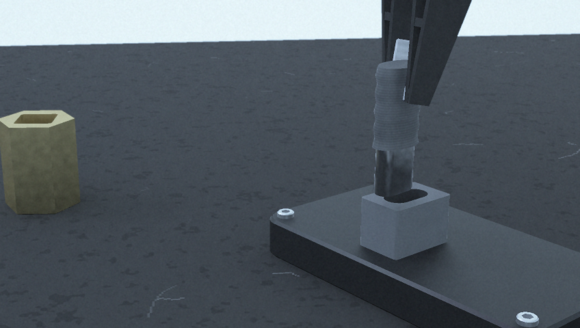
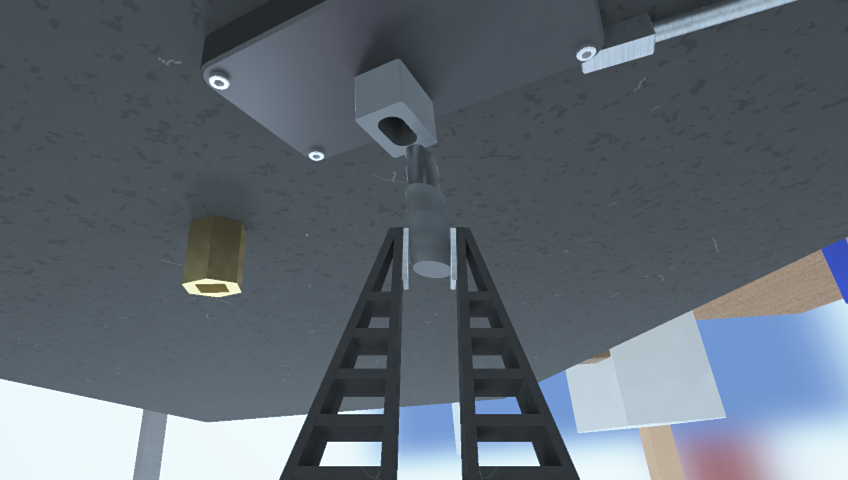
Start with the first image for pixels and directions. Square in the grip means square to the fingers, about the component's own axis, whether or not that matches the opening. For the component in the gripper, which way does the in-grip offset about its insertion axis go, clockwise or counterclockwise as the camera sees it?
counterclockwise

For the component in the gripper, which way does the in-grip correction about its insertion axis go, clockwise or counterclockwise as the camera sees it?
clockwise

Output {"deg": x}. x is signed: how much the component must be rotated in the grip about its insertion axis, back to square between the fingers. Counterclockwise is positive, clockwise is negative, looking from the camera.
{"deg": -29}

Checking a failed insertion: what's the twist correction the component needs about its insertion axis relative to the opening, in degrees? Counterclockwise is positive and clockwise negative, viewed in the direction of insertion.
-4°

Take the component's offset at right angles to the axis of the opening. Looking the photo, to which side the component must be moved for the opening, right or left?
Right

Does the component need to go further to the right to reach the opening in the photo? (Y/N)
Y

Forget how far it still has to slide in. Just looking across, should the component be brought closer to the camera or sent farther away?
farther away
